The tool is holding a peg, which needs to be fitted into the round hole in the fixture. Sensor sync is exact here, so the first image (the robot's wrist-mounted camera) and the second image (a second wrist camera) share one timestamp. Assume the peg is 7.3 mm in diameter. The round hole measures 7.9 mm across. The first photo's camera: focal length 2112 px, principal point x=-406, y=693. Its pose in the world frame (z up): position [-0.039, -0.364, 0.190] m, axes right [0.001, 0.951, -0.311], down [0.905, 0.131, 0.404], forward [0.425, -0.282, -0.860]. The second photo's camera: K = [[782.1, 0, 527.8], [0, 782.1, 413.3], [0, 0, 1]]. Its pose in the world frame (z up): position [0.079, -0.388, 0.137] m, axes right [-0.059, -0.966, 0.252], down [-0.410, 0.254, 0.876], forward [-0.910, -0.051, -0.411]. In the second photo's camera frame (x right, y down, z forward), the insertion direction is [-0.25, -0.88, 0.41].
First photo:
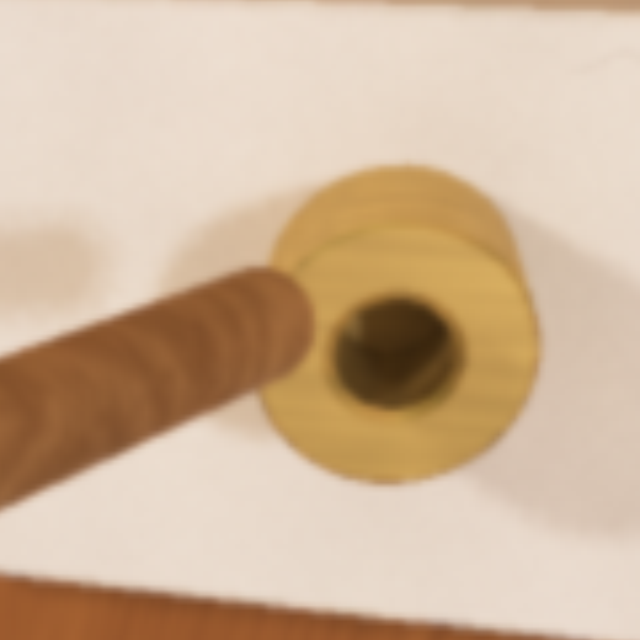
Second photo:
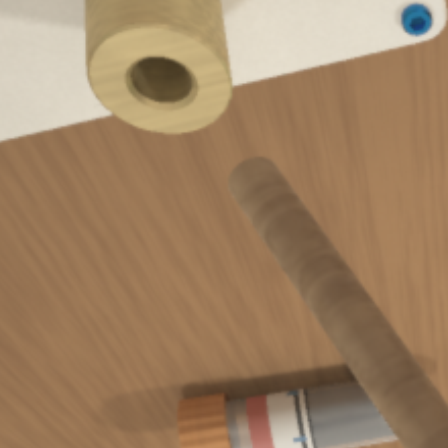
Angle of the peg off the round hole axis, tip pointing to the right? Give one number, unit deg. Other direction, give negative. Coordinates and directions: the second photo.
-20
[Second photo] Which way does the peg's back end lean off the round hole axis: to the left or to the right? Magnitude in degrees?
Right, 20°
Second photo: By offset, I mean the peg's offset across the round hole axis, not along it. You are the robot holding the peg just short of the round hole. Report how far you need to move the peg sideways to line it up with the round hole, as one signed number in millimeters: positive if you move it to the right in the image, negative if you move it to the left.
-10.1 mm
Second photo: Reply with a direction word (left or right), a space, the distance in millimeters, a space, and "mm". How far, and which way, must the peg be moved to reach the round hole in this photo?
left 10.1 mm
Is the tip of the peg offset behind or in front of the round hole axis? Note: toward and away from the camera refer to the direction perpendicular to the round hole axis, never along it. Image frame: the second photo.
Behind
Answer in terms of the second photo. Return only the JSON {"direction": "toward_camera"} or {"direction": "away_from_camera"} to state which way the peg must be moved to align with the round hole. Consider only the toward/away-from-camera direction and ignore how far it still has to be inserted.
{"direction": "toward_camera"}
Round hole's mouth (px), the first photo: x=394, y=357
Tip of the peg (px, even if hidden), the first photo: x=263, y=323
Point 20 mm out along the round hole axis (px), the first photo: x=399, y=446
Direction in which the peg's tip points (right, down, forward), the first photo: [0.62, -0.29, 0.73]
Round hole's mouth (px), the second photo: x=162, y=84
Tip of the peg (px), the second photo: x=250, y=174
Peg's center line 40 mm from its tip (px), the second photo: x=399, y=387
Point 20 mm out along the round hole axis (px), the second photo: x=171, y=192
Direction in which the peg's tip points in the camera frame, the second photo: [-0.57, -0.75, 0.32]
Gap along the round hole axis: 14.7 mm
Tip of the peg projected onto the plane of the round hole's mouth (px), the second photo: x=239, y=99
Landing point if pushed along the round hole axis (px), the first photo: x=271, y=269
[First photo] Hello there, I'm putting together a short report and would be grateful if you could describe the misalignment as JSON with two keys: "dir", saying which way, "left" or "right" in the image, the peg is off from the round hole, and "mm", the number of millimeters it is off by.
{"dir": "left", "mm": 8.8}
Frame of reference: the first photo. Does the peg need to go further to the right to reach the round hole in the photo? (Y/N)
Y
